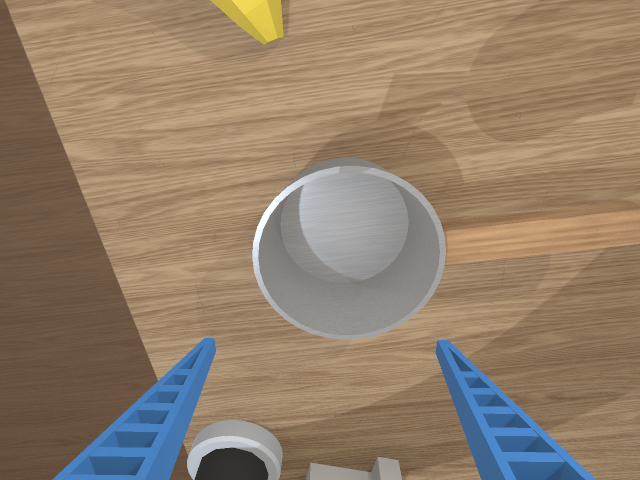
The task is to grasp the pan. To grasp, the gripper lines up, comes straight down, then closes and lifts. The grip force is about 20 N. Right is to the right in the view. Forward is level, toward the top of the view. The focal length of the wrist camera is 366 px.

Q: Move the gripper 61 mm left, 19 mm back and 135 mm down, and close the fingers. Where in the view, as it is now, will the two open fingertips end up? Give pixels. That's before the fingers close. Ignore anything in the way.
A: (183, 233) and (285, 233)

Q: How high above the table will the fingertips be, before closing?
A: 26 mm

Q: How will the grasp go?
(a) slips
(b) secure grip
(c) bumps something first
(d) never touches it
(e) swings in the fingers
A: b

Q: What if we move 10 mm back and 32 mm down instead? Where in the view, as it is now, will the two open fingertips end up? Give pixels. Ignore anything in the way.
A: (240, 312) and (411, 313)

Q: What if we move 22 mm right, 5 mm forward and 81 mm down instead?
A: (302, 231) and (437, 231)

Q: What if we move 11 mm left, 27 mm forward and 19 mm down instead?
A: (187, 240) and (396, 240)

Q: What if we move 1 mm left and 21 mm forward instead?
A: (204, 285) and (443, 287)

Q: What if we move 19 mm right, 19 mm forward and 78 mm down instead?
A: (294, 206) and (436, 207)

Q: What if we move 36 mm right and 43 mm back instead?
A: (331, 442) and (524, 445)

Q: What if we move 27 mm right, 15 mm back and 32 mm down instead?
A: (307, 322) and (477, 323)

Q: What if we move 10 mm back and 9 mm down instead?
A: (226, 351) and (425, 353)
